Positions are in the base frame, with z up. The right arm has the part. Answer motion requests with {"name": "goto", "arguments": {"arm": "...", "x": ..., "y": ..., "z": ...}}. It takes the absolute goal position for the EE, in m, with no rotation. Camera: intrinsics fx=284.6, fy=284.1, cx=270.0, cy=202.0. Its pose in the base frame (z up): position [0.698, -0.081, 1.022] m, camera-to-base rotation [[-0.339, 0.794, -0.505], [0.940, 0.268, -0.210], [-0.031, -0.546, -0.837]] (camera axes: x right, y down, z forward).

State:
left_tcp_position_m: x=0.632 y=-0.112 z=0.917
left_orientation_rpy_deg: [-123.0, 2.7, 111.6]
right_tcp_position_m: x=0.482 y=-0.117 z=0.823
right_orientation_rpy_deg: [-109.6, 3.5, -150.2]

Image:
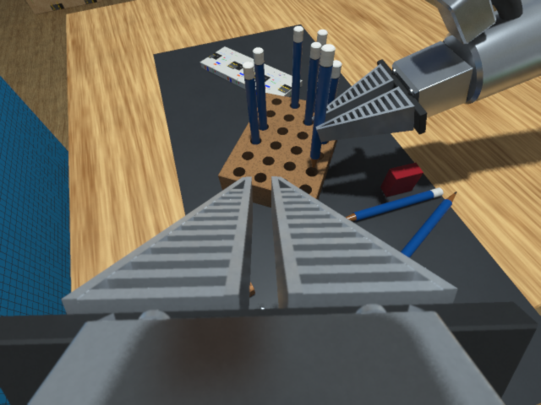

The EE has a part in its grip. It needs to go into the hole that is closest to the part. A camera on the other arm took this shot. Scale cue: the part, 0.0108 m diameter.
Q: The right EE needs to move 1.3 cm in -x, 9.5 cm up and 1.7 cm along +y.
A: {"name": "goto", "arguments": {"arm": "right", "x": 0.469, "y": -0.100, "z": 0.918}}
